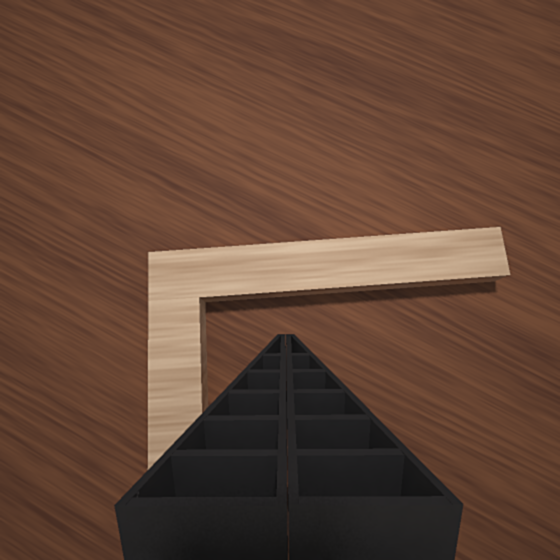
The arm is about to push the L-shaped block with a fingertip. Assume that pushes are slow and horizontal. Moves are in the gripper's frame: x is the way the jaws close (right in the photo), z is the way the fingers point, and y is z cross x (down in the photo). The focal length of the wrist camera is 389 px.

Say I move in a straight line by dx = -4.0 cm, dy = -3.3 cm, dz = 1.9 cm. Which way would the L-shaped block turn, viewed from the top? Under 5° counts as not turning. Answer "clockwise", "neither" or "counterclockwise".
clockwise

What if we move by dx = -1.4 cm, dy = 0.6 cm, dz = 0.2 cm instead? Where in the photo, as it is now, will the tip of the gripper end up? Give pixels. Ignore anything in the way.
(251, 366)
